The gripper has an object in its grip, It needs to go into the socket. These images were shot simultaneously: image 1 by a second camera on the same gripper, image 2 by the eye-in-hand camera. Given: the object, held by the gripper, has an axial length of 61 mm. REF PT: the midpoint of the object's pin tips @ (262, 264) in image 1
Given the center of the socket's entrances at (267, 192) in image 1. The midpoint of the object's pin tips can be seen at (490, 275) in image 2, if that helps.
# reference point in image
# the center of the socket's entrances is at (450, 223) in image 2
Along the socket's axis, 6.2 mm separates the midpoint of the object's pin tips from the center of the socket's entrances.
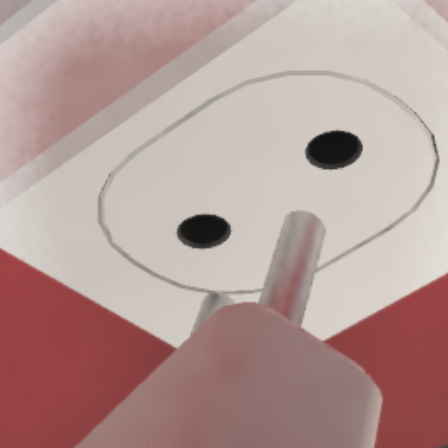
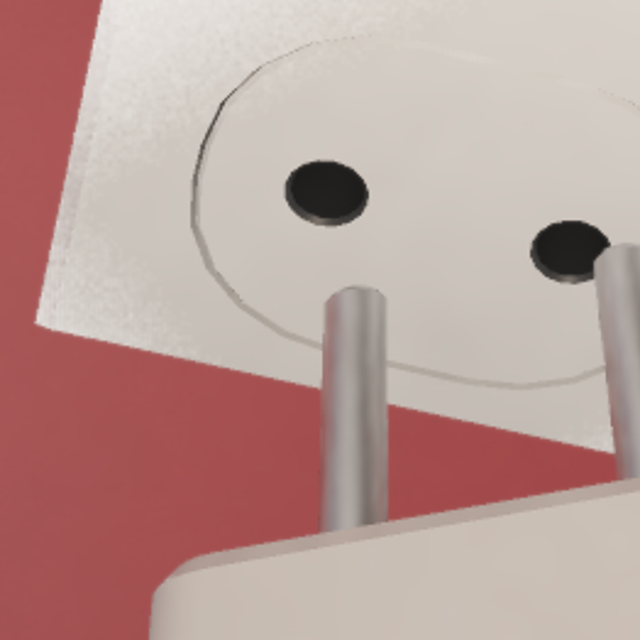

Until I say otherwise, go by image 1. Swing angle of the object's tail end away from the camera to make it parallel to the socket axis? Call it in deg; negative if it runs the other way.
5
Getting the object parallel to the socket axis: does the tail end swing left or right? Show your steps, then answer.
Tip at (262, 264)
10 mm back along its center line: (235, 349)
If it were straight, that would be at (272, 356)
The difference has a component of 35.8 px left
At about 10.1 px/mm, that's 35.8 / 10.1 = 3.5 mm
Its tail end leans asin(3.5 / 10) = 20° that way, so its tip points right
Answer: Right
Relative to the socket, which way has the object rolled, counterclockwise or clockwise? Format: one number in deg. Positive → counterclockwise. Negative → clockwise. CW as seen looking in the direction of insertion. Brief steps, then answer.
Across its tip, its midline runs from (245, 253) to (278, 275)
Matched to the socket, that would run from (250, 251) to (274, 277)
So it's rolled about 21° counterclockwise
Answer: 21
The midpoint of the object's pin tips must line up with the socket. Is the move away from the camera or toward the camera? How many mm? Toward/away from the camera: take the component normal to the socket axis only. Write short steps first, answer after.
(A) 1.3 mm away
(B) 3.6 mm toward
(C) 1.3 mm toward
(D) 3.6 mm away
Image 1: tip at (262, 264), socket at (267, 192)
Image 2: tip at (490, 275), socket at (450, 223)
Let g be the gap along the axis, d the offset away from image 1's camera, and s the offset to the right in image 1
s ≈ -1.4 mm
In image 1 it looks 7.1 mm out along the axis: 0.79 g + 0.61 d = 7.1
In image 2 it looks 3.0 mm out along the axis: 0.68 g - 0.54 d - 0.5 s = 3.0
Solving: g = 6.2 mm, d = 3.6 mm
Answer: B
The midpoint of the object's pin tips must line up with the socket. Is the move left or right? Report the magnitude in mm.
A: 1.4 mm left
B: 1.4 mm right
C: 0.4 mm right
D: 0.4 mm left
B
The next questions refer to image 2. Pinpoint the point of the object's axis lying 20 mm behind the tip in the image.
(509, 588)
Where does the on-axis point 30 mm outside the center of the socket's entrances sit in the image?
(378, 606)
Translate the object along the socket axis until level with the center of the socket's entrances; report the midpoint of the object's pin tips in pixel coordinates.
(499, 213)
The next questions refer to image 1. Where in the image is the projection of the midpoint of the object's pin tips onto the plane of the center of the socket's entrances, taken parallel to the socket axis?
(256, 214)
